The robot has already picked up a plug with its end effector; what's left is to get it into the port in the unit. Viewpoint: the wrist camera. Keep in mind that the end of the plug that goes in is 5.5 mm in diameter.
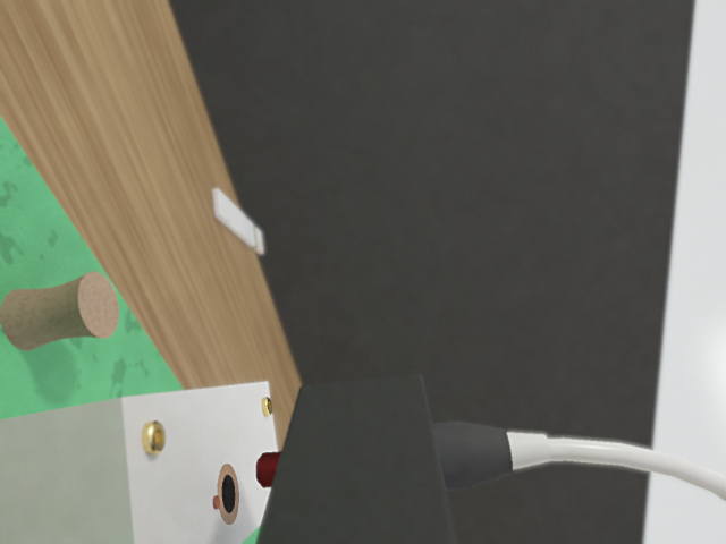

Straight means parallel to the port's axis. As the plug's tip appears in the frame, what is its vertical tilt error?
Tip tilted up

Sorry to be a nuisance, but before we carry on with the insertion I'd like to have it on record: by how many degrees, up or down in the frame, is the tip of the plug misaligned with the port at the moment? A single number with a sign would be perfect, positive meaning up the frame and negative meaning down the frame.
+5°

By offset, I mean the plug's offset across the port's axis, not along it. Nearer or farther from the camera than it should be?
nearer

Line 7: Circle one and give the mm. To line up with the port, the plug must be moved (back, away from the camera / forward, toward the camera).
Back, away from the camera, 1.8 mm

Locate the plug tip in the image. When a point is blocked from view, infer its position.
(259, 470)

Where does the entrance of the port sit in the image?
(228, 493)

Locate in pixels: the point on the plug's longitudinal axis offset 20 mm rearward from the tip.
(379, 461)

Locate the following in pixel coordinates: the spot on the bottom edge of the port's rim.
(229, 513)

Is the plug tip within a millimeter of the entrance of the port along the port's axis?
no

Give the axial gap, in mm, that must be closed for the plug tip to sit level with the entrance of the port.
6.2 mm

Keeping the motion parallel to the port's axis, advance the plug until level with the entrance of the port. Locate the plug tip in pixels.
(223, 476)
